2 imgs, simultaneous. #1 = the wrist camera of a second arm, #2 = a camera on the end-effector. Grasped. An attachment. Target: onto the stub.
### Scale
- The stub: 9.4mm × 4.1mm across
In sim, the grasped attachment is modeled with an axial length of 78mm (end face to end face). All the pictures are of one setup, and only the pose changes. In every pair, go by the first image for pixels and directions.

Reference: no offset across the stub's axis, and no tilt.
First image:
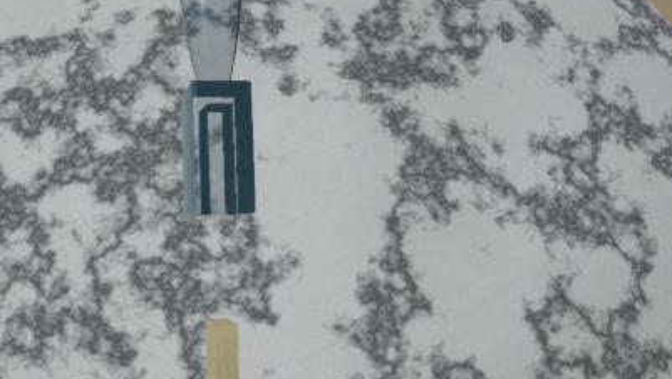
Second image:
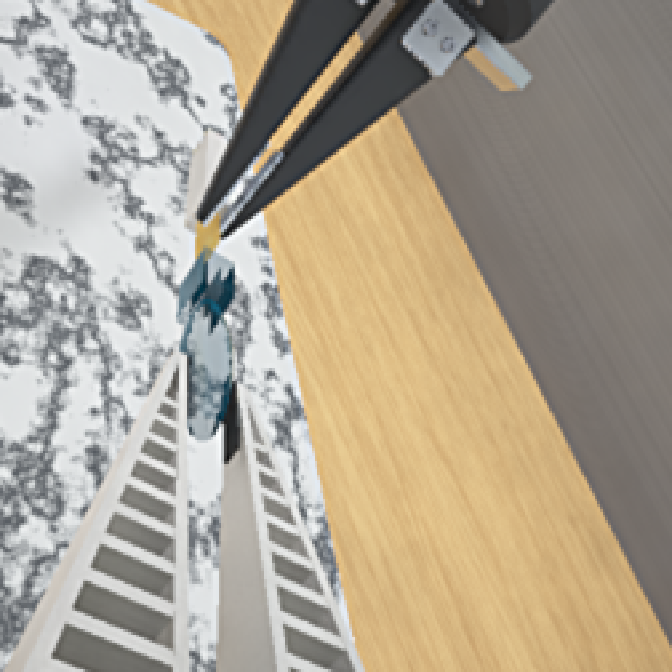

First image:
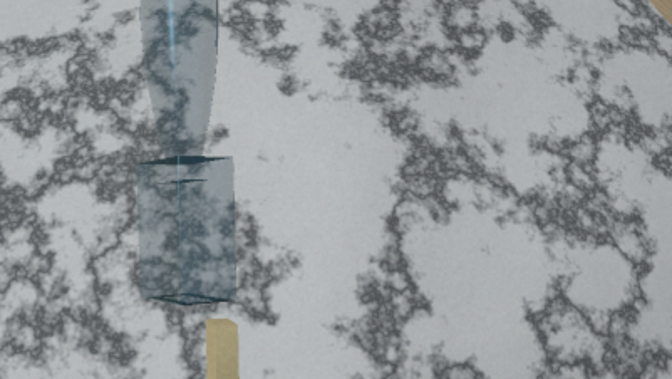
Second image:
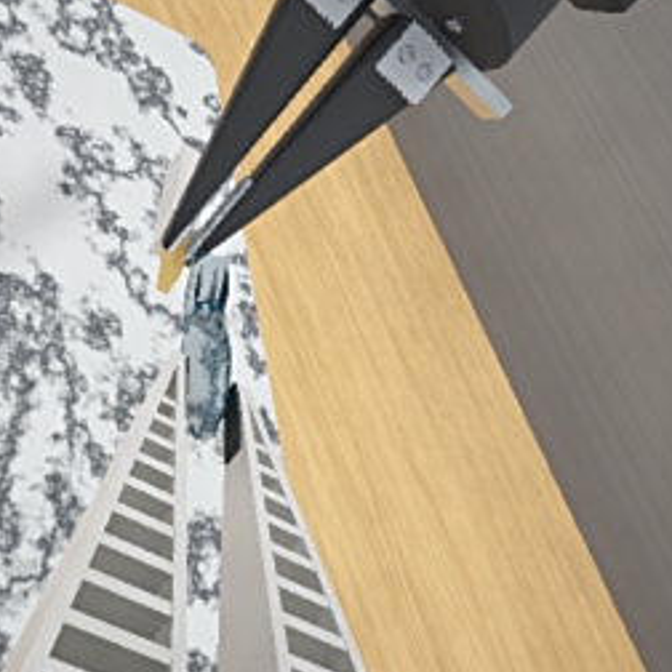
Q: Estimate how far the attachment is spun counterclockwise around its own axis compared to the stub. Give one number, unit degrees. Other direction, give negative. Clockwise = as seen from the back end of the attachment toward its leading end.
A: 20
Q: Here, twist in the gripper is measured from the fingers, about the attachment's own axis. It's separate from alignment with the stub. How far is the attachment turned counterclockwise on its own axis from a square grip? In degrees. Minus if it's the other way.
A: 19
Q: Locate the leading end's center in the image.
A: (186, 298)
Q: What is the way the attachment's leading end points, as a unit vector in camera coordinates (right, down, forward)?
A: [0.03, 1.00, 0.01]

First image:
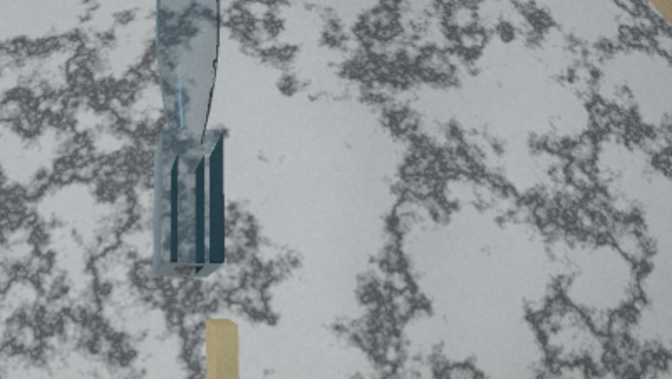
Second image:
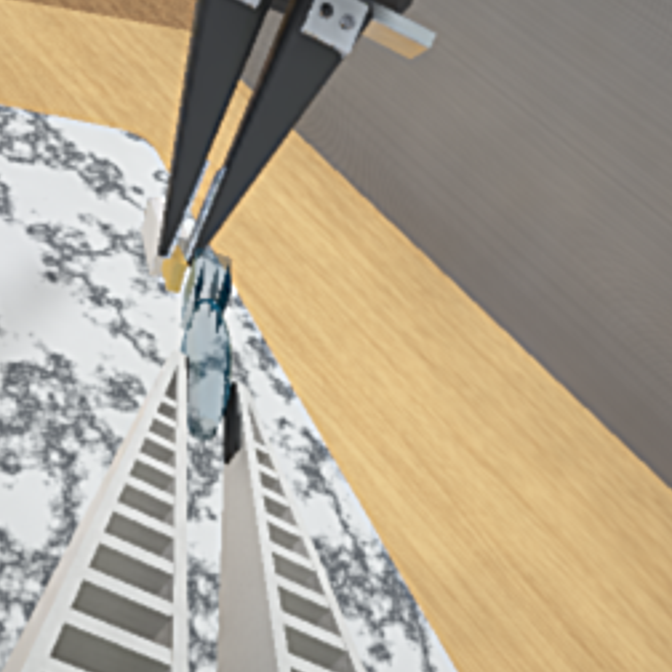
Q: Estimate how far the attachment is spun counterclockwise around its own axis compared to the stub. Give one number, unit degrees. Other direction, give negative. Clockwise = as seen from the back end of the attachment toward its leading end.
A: 0
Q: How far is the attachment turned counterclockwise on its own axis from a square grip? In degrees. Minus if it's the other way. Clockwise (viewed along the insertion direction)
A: 14
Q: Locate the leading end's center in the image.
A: (186, 270)
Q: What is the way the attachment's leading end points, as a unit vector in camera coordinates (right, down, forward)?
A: [-0.01, 0.98, -0.22]
